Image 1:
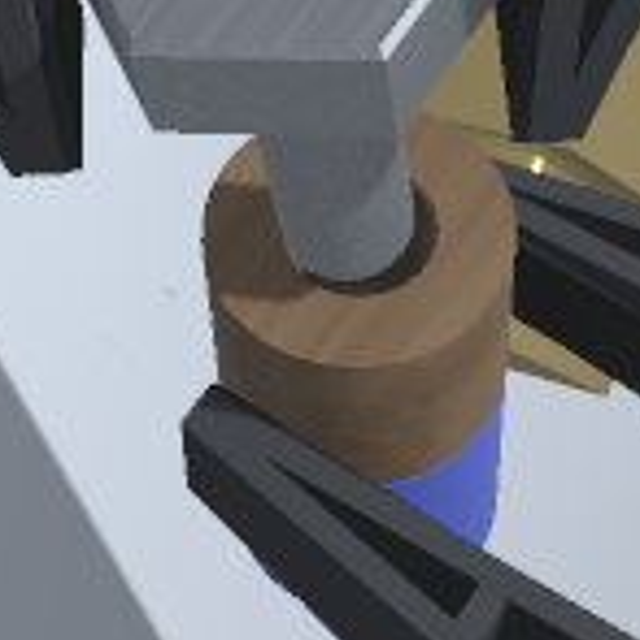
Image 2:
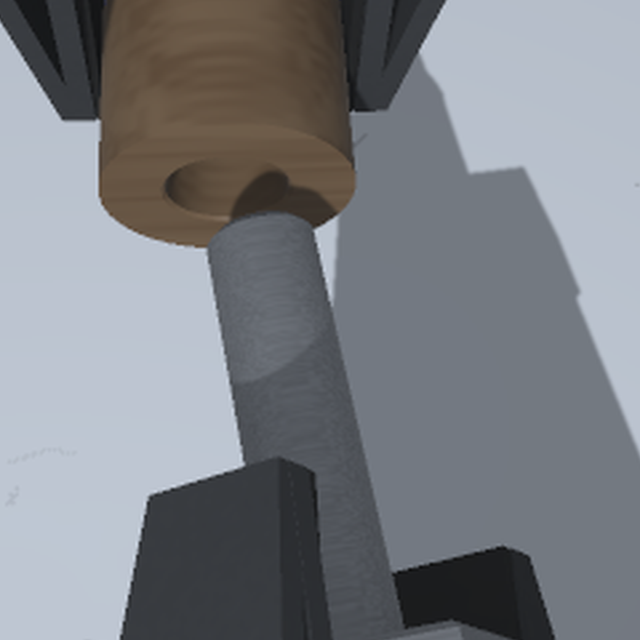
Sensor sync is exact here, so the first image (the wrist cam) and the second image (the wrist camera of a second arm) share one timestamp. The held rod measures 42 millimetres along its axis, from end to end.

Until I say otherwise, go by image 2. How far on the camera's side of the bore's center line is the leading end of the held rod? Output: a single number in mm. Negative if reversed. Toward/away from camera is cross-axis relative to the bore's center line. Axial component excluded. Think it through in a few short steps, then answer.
Image 2: tip at [258, 233], bore at [227, 190]
Image 1: tip at [348, 223], bore at [358, 228]
Let g be the gap along the axis, d the offset away from image 2's camera, and s the offset to the right in image 2
s ≈ 2.4 mm
In image 2 it looks 3.5 mm out along the axis: 0.88 g + 0.48 d - 0.01 s = 3.5
In image 1 it looks -0.6 mm across the axis (right is positive): -0.82 d - 0.57 s = -0.6
Solving: g = 4.5 mm, d = -0.9 mm
Answer: 0.9

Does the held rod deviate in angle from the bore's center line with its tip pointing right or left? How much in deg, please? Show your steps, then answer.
Tip at [258, 233]
20 mm back along its center line: [308, 482]
If it were straight, that would be at [270, 487]
The difference has a component of 39.0 px right
At about 14.07 px/mm, that's 39.0 / 14.07 = 2.8 mm
Its rear end leans asin(2.8 / 20) = 8° that way, so its tip points left
Answer: 8° left
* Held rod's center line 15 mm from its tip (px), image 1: [326, 117]
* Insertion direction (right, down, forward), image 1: [0.00, 0.62, 0.78]
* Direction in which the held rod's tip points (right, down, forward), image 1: [0.07, 0.52, 0.85]
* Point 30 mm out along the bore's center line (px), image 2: [239, 572]
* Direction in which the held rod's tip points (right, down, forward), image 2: [-0.18, -0.79, 0.59]
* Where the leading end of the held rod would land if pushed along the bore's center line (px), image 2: [256, 183]
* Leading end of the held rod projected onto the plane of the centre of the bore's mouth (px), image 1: [349, 259]
